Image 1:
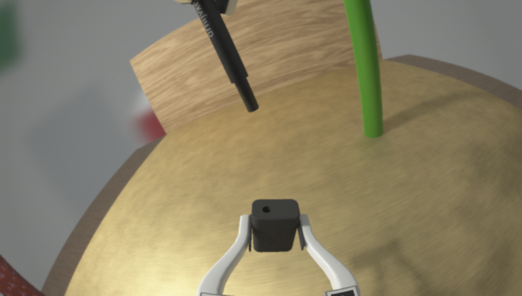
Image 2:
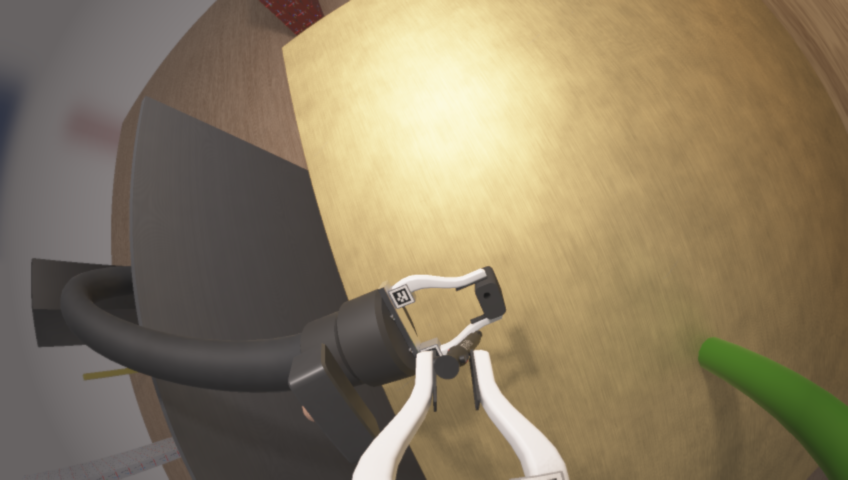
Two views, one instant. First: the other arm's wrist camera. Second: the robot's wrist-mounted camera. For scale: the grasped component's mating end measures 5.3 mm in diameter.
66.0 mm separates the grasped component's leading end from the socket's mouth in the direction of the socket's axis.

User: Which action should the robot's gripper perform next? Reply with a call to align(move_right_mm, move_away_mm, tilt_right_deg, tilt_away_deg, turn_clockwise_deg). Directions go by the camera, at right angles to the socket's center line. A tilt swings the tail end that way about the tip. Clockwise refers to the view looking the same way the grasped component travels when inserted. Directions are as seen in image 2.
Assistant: align(7.8, 4.6, 9, 21, 0)
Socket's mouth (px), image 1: (266, 209)
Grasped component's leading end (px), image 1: (253, 109)
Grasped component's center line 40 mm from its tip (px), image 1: (212, 20)
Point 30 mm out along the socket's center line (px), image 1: (267, 171)
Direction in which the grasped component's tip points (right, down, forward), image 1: [0.38, 0.79, 0.49]
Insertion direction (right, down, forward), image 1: [0.00, 0.87, 0.49]
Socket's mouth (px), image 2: (487, 295)
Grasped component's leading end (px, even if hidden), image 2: (478, 334)
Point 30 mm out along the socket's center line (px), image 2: (489, 312)
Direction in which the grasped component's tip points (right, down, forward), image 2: [0.33, 0.12, 0.93]
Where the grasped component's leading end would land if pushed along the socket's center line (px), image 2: (476, 291)
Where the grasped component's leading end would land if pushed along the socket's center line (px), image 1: (256, 216)
